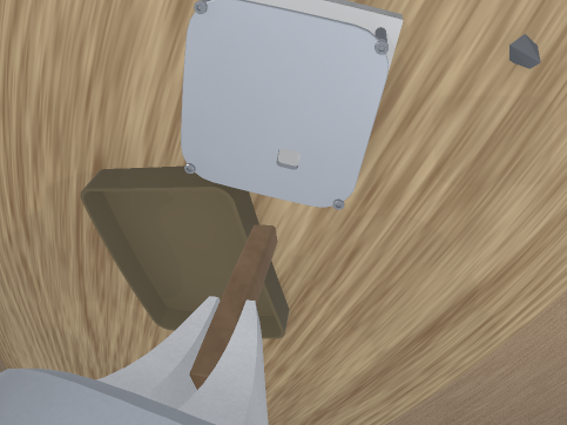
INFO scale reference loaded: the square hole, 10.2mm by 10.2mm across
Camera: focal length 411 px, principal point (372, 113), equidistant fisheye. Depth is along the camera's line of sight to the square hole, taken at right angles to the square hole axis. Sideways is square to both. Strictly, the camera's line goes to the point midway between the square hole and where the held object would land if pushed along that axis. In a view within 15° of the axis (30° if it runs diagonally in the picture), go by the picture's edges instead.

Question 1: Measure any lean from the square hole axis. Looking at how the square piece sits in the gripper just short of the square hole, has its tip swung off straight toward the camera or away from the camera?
Its tip has swung 8° away from the camera.

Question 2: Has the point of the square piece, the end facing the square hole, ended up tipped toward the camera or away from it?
Away from it

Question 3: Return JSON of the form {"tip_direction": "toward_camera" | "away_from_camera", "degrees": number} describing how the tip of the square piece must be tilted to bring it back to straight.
{"tip_direction": "toward_camera", "degrees": 8}

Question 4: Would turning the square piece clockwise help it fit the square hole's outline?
Yes.

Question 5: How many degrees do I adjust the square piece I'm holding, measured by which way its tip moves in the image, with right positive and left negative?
-3°

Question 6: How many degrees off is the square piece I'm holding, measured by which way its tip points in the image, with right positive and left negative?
3°

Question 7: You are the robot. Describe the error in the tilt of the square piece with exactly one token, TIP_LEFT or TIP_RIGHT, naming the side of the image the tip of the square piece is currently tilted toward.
TIP_RIGHT

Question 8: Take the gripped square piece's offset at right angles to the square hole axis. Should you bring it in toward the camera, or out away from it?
In toward the camera
